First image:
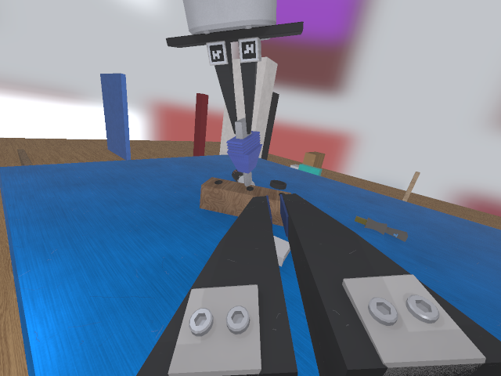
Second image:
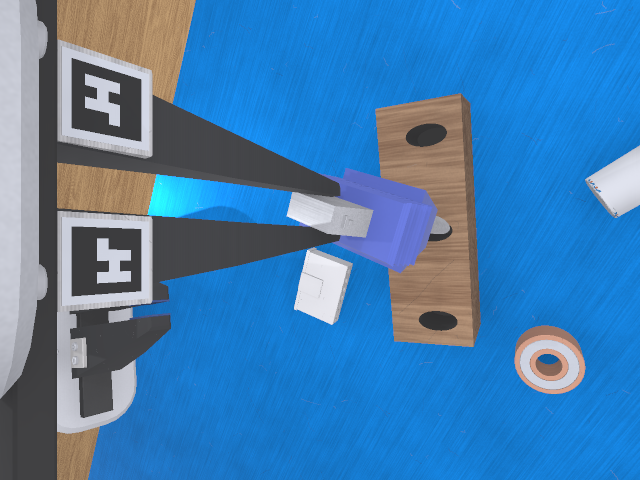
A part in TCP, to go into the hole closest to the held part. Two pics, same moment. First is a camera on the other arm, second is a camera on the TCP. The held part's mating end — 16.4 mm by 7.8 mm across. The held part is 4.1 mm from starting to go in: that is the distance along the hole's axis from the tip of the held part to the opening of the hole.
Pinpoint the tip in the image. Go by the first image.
(248, 184)

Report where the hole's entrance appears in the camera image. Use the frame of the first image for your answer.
(250, 188)

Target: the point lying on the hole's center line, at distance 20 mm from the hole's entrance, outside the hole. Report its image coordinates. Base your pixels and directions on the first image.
(252, 174)

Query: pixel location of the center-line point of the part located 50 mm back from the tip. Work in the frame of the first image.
(245, 149)

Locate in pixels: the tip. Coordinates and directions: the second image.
(437, 224)

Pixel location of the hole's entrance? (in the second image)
(432, 231)

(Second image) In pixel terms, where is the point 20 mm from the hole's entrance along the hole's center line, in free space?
(422, 237)

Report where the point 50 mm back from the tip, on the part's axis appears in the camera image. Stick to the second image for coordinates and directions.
(374, 218)

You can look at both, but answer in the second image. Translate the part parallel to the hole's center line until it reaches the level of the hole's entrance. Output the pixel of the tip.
(439, 223)

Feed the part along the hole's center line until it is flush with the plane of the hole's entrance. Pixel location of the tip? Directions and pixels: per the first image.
(247, 187)

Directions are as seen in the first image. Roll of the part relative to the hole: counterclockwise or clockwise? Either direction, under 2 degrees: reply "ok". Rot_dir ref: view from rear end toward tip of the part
clockwise

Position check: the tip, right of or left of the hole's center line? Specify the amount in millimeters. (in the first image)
left, 3.1 mm

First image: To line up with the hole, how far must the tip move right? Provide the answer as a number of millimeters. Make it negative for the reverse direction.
3.1

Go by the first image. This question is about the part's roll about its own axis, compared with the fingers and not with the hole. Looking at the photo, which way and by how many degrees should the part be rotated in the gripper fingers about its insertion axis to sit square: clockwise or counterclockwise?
counterclockwise, 19.3°

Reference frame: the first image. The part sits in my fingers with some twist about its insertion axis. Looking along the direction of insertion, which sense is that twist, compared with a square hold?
Clockwise

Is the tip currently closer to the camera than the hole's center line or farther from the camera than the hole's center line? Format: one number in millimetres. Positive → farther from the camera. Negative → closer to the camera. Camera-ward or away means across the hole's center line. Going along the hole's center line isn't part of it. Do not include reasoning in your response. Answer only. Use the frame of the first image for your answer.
3.9

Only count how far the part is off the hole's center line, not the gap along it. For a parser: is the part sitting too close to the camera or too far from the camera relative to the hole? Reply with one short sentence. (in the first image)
It is too far from the camera.

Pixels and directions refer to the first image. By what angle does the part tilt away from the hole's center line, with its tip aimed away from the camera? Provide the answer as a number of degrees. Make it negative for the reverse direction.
14.3

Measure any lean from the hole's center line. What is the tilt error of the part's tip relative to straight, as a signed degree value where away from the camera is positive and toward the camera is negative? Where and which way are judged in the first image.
+14.3°

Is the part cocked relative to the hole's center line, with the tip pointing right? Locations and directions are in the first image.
yes

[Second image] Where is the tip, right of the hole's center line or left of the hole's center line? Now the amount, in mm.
right, 3.2 mm
